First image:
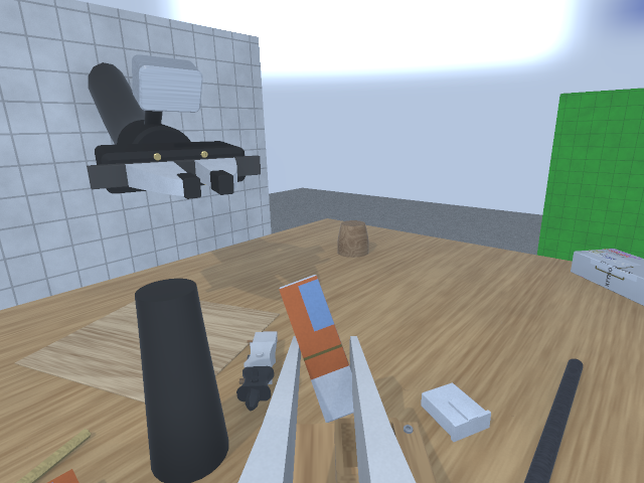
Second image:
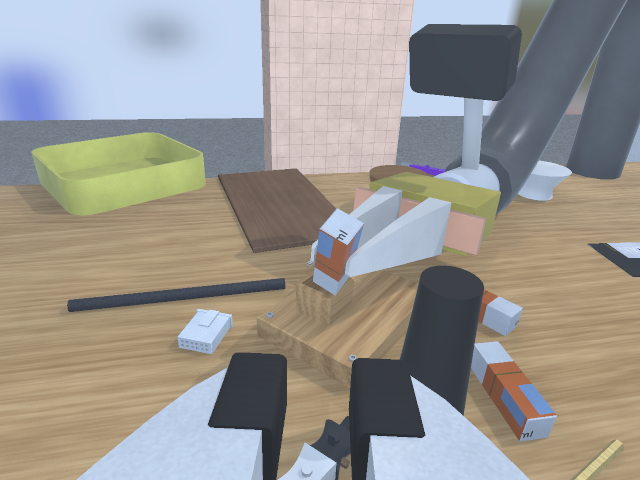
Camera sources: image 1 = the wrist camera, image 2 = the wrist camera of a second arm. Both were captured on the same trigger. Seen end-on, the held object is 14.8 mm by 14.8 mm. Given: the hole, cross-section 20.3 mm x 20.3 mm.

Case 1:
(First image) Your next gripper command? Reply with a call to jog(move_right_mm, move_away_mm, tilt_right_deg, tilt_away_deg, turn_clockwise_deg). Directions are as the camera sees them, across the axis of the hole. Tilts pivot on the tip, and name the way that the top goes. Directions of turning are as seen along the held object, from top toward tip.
jog(9.4, -6.3, 21, -21, 4)
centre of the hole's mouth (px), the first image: (369, 443)
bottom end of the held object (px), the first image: (344, 409)
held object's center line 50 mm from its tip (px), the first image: (299, 284)
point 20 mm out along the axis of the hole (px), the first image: (370, 397)
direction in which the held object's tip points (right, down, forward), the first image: [0.34, 0.93, -0.10]
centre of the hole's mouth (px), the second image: (325, 281)
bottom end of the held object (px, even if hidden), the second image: (331, 279)
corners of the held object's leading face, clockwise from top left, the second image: (327, 264), (348, 276), (335, 294), (314, 281)
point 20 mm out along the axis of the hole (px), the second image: (326, 251)
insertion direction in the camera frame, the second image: [-0.03, 0.89, 0.46]
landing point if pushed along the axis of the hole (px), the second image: (330, 292)
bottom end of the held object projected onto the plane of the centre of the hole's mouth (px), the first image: (344, 428)
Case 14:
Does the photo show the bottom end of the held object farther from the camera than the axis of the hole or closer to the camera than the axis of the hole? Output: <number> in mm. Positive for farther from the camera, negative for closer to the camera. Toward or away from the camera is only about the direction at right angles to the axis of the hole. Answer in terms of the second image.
-10.9
